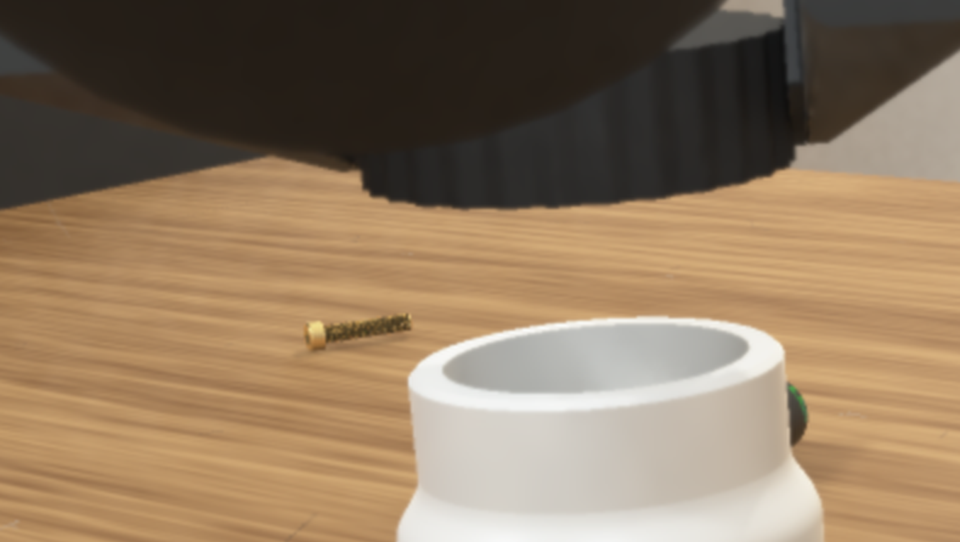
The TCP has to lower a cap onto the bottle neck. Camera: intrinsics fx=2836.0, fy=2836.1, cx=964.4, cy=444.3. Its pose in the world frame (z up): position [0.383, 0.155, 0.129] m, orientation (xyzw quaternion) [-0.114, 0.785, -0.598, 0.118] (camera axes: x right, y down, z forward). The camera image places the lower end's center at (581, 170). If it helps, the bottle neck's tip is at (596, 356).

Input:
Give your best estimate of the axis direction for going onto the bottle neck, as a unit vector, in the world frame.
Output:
[0.00, 0.00, -1.00]

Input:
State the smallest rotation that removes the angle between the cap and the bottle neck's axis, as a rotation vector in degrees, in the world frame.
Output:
[0, 0, 0]

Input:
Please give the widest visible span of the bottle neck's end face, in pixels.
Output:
360 px

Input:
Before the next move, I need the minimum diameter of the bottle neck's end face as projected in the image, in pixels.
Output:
78 px

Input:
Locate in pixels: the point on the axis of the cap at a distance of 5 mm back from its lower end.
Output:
(577, 131)

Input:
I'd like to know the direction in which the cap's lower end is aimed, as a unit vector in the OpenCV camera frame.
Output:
[0.05, 0.97, 0.26]

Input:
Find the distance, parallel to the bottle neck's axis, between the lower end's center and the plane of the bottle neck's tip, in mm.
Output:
24 mm

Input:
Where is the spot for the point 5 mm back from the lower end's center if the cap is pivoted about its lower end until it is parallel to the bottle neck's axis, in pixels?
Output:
(577, 131)

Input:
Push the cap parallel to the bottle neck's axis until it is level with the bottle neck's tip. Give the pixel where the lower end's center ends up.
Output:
(596, 356)

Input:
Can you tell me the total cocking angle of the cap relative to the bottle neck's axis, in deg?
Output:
0°
